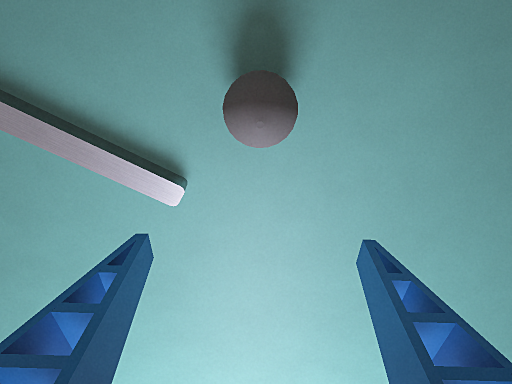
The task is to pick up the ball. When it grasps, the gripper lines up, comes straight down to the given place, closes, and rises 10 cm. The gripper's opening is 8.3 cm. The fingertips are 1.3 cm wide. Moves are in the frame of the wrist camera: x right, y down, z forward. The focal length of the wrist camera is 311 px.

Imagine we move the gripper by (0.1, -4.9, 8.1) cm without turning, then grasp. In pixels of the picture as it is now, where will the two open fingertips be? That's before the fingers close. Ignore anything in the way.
(193, 150) and (319, 153)

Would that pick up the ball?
No.

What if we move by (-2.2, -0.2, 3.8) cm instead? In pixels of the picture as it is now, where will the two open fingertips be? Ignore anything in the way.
(133, 229) and (292, 233)

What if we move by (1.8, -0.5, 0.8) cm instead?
(199, 229) and (395, 235)

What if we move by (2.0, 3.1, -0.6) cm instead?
(198, 331) and (418, 337)

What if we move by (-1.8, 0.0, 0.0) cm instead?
(106, 245) and (314, 251)

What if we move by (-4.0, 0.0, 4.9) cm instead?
(109, 230) and (258, 234)

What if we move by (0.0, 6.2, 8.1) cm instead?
(192, 319) and (318, 322)

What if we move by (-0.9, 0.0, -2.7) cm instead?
(91, 260) and (357, 268)
